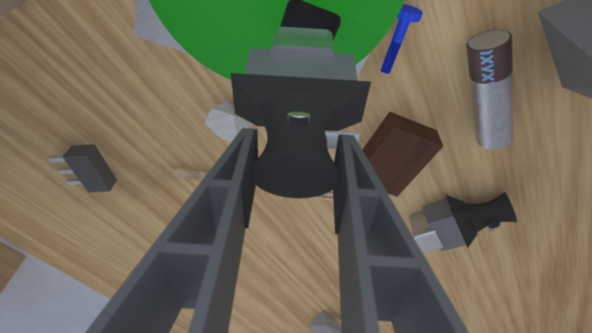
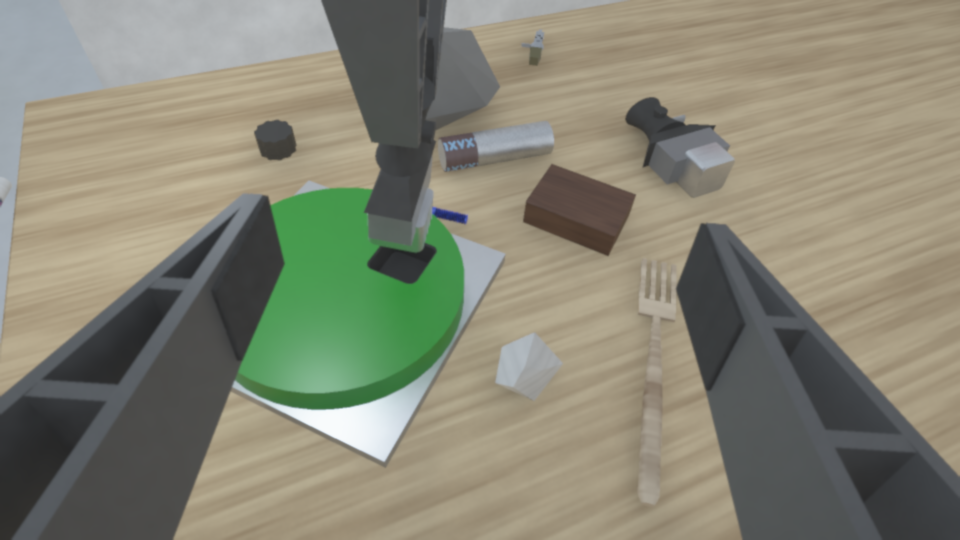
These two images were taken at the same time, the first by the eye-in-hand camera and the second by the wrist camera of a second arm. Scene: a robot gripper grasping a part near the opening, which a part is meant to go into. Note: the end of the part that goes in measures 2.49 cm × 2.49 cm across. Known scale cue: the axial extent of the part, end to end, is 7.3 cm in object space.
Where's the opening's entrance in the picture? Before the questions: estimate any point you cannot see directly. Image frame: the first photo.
(307, 33)
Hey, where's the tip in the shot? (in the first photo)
(302, 53)
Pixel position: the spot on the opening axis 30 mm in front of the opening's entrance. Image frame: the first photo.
(305, 60)
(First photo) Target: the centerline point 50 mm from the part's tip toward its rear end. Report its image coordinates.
(297, 126)
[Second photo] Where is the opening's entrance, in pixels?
(402, 257)
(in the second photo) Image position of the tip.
(400, 229)
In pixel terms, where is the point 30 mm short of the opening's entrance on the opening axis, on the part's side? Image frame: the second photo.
(398, 213)
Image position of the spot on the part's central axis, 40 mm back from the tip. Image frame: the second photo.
(402, 162)
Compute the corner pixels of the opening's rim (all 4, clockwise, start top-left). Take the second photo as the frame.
(393, 231), (437, 248), (412, 284), (366, 265)
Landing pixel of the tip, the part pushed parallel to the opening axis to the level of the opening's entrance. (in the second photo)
(403, 260)
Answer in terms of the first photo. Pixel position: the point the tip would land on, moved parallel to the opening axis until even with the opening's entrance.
(303, 34)
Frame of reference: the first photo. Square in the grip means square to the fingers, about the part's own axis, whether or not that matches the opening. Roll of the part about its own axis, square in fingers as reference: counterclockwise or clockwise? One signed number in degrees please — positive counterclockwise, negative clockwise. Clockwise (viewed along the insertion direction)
0
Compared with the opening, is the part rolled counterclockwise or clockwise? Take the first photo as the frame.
counterclockwise
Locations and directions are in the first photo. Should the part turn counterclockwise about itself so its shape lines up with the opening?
no
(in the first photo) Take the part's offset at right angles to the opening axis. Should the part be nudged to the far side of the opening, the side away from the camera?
No
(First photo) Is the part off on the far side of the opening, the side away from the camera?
Yes
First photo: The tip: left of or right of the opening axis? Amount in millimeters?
left, 1.8 mm
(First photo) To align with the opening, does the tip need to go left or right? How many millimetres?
right, 1.8 mm
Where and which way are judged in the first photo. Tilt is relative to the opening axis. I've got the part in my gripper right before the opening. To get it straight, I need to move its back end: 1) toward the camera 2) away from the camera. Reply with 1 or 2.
1
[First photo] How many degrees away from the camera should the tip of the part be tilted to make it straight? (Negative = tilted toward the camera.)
5°
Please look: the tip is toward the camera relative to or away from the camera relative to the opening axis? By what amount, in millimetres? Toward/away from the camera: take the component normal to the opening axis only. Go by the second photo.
toward, 1.9 mm
